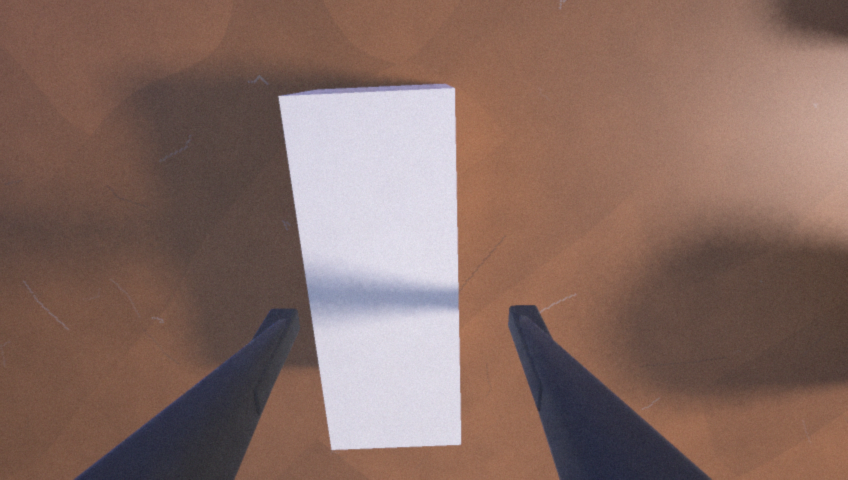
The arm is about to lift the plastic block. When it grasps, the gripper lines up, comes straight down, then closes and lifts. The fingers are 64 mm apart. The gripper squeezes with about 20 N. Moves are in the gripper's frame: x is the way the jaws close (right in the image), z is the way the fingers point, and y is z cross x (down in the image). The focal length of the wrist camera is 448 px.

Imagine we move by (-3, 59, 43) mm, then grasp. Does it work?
Yes
